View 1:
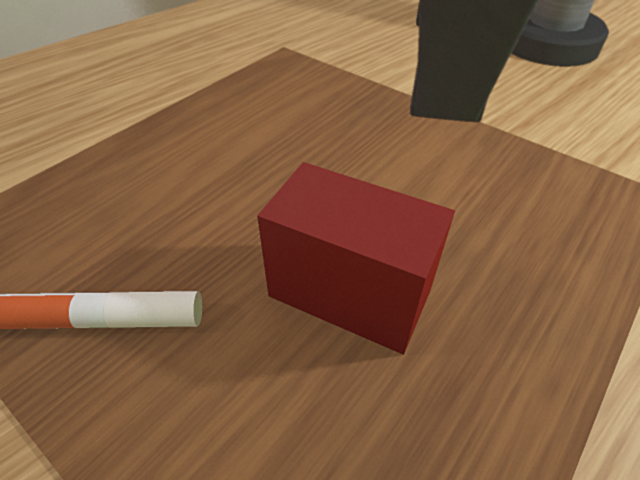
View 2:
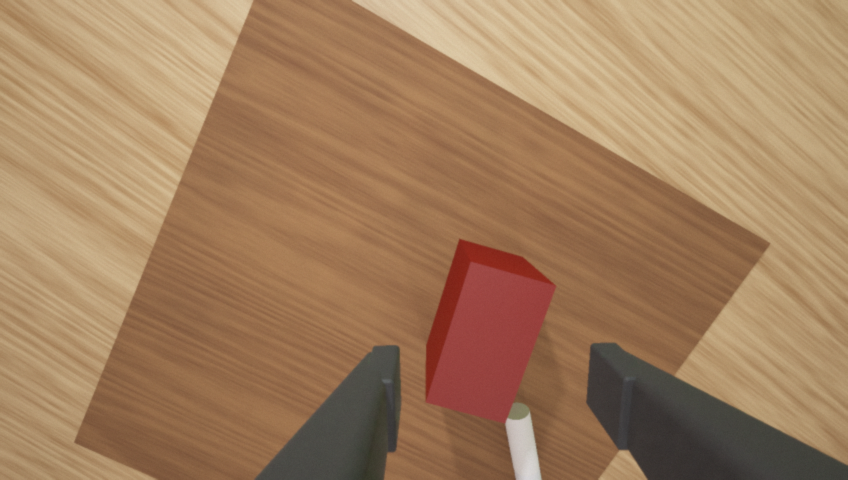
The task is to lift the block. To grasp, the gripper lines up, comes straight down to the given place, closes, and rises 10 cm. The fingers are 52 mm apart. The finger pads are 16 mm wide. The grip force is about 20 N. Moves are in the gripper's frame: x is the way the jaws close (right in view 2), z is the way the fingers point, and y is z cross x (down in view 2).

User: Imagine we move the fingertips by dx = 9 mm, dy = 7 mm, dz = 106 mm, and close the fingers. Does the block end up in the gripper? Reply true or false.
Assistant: false

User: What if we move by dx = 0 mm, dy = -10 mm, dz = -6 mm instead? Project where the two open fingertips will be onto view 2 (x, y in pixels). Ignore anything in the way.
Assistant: [398, 353] and [599, 351]

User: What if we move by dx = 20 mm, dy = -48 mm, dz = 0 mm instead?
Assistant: [475, 203] and [680, 200]

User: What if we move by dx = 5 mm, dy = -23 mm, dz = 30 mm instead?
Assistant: [418, 268] and [567, 266]

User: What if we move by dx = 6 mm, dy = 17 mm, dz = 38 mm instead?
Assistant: [424, 363] and [557, 361]
